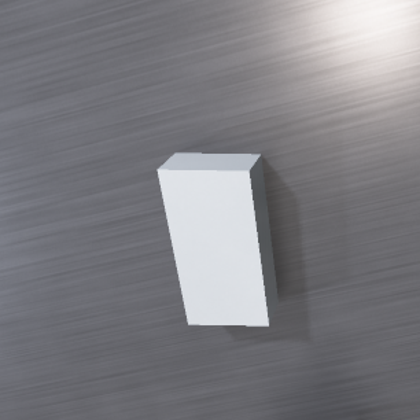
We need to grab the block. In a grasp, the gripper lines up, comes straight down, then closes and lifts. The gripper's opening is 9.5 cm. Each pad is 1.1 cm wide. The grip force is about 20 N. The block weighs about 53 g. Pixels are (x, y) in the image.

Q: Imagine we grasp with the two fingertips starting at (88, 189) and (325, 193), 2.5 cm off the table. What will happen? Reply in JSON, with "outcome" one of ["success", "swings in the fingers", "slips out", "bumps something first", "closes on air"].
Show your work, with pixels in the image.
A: Way in: clear.
Between the pads: nothing. They close 0.2 cm short of it.
Answer: {"outcome": "closes on air"}
